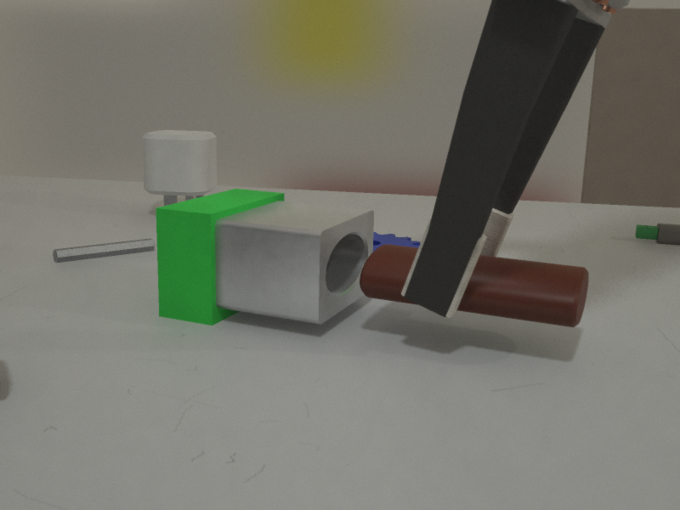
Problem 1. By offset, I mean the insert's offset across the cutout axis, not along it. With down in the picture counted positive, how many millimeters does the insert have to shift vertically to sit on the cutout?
-1.0 mm
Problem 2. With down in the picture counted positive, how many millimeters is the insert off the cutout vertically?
1.0 mm
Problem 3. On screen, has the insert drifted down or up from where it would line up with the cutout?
Down
